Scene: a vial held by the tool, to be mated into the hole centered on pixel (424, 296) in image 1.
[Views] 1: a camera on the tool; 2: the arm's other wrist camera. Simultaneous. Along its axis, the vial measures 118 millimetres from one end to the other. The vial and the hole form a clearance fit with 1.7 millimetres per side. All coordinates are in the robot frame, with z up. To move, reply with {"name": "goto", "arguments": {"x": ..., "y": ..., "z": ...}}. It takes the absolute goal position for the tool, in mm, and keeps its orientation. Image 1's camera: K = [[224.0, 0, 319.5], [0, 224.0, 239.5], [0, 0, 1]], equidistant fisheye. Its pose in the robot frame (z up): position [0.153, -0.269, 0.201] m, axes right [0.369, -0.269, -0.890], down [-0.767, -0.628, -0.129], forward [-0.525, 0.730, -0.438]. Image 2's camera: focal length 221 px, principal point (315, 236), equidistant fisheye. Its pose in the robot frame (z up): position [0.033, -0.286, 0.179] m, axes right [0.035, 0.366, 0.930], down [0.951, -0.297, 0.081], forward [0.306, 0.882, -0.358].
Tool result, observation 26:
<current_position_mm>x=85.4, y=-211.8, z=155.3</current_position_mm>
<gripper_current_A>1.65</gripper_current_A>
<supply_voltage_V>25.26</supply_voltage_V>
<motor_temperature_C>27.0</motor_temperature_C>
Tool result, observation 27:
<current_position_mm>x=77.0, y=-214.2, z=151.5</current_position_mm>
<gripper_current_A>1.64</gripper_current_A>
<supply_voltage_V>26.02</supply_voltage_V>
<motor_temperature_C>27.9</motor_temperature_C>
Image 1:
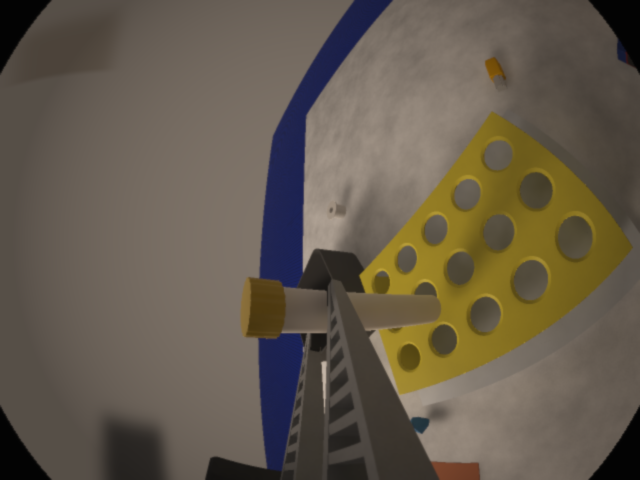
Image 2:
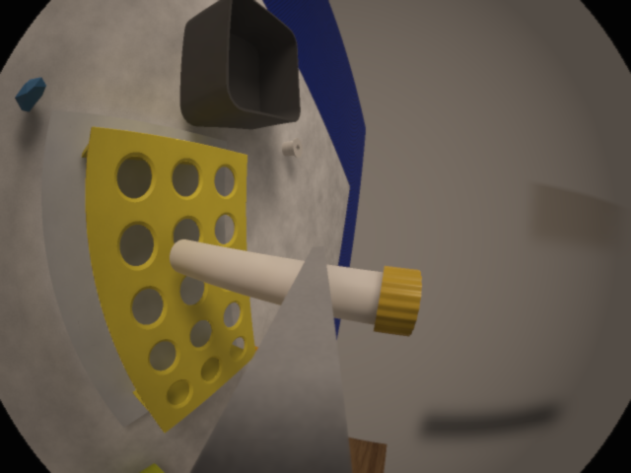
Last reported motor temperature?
27.9 C

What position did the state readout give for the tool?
x=77.0, y=-214.2, z=151.5

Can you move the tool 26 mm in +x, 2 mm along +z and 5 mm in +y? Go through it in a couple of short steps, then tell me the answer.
Now at x=77.0, y=-214.2, z=151.5
Move by x=26.0, y=5.0, z=2.0
x: 77.0 + 26.0 = 103.0
y: -214.2 + 5.0 = -209.2
z: 151.5 + 2.0 = 153.5
=> {"name": "goto", "arguments": {"x": 103.0, "y": -209.2, "z": 153.5}}
